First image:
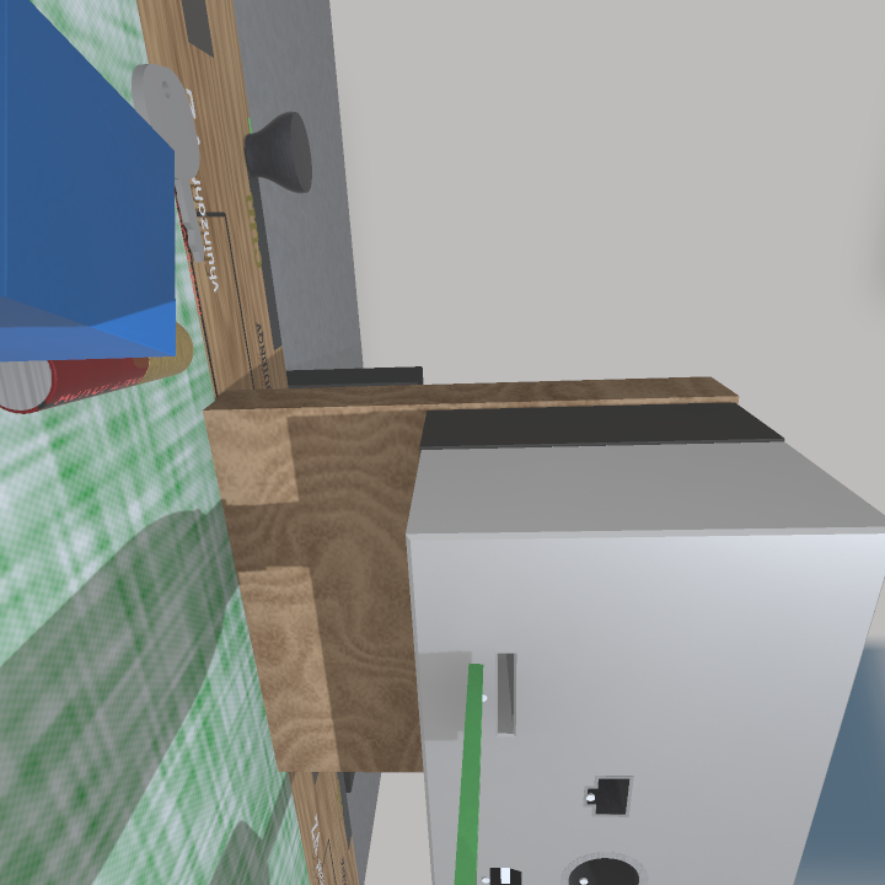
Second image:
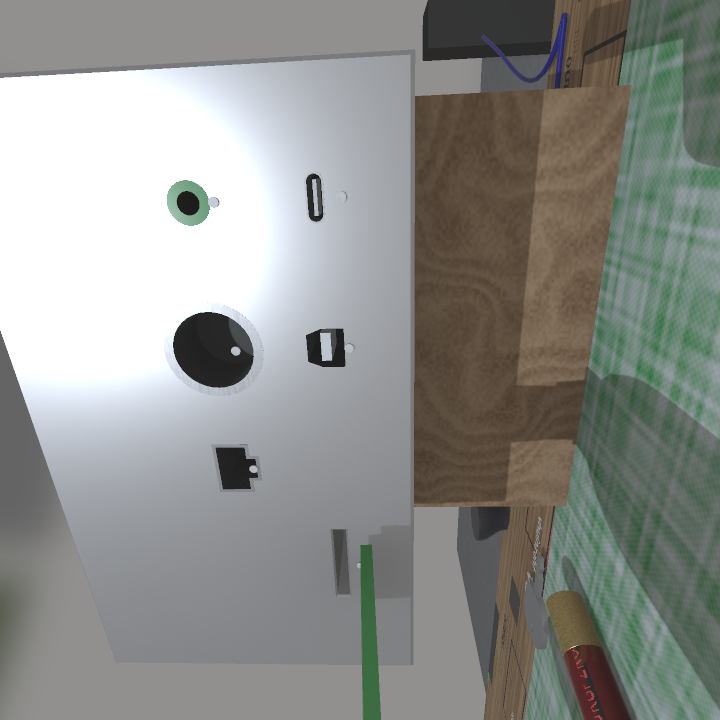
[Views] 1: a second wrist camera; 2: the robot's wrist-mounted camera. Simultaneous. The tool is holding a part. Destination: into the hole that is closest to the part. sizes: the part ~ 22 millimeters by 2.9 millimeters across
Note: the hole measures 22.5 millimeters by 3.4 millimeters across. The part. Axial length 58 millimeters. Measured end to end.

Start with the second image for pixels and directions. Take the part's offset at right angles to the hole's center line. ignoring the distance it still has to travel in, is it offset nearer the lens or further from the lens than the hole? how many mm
further from the lens, 0.8 mm
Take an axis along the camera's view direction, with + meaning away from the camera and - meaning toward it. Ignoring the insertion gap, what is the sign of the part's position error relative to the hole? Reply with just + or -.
+
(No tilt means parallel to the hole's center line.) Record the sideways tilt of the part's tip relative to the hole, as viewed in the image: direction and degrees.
Left, 3°
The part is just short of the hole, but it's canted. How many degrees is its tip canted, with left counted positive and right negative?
+3°
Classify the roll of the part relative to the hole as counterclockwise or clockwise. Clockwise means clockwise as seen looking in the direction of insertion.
clockwise
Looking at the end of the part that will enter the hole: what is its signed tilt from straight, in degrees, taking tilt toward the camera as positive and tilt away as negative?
-2°
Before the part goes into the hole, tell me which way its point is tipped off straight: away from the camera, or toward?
Away
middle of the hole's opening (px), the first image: (505, 696)
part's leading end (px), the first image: (475, 703)
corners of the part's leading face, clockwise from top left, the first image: (468, 662), (483, 663), (481, 741), (467, 740)
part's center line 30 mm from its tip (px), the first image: (468, 857)
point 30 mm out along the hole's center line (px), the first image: (517, 840)
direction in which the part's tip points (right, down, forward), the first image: [0.09, -0.40, 0.91]
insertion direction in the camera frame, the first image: [0.04, -0.38, 0.93]
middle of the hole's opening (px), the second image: (341, 564)
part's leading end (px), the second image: (366, 578)
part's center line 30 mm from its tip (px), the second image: (370, 699)
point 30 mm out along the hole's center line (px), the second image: (330, 680)
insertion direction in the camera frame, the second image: [0.04, -0.38, 0.93]
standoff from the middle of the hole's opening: 3.2 mm
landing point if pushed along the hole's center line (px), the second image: (366, 568)
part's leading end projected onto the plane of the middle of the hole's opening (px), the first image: (475, 691)
